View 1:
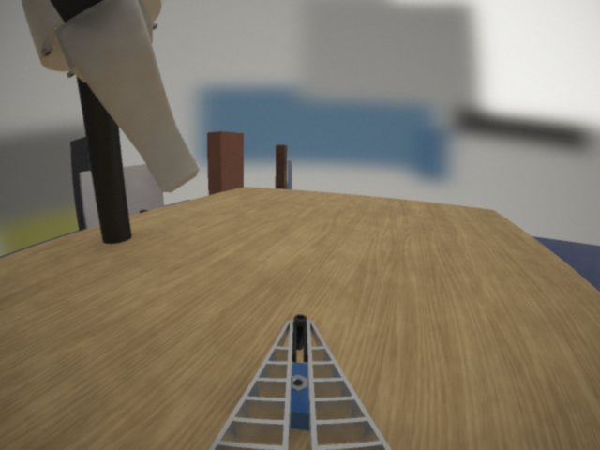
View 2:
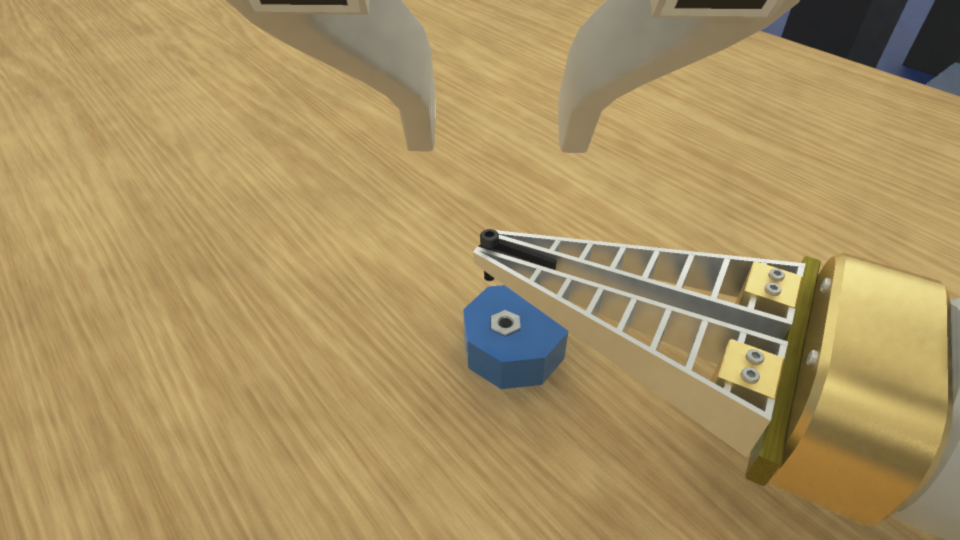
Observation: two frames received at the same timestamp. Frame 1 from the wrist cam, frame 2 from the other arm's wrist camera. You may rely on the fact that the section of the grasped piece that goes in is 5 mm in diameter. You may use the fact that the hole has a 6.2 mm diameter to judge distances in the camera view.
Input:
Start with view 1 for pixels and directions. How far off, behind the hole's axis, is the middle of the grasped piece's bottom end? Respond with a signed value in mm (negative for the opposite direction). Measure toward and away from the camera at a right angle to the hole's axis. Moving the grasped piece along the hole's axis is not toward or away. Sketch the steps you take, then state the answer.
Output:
View 1: bottom at [299, 347], hole at [297, 381]
View 2: bottom at [489, 277], hole at [505, 321]
Let g be the gap along the axis, d the offset away from view 1's camera, and s the offset to the right in view 1
s ≈ 0.3 mm
In view 1 it looks 22.3 mm out along the axis: 0.67 g + 0.74 d = 22.3
In view 2 it looks -7.6 mm across the axis (right is positive): -0.9 d + 0.43 s = -7.6
Solving: g = 23.8 mm, d = 8.6 mm
Answer: +8.6
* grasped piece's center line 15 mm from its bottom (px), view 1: [299, 329]
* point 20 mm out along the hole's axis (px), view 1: [298, 361]
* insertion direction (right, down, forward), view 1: [-0.02, 0.96, 0.26]
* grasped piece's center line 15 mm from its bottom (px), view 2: [489, 251]
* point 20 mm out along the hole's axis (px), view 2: [506, 291]
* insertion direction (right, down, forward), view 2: [0.01, 0.72, 0.69]
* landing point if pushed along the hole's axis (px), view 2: [489, 314]
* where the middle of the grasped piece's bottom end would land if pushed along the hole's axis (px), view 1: [298, 373]
